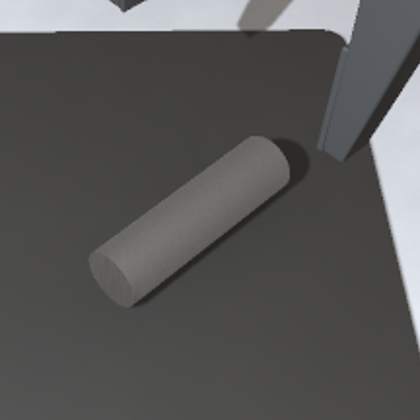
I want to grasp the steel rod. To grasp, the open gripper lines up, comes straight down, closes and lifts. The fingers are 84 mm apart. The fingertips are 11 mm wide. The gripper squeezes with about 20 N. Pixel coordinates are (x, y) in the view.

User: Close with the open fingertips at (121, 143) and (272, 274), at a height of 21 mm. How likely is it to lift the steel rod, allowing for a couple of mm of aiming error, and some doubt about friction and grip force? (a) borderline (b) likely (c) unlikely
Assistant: a
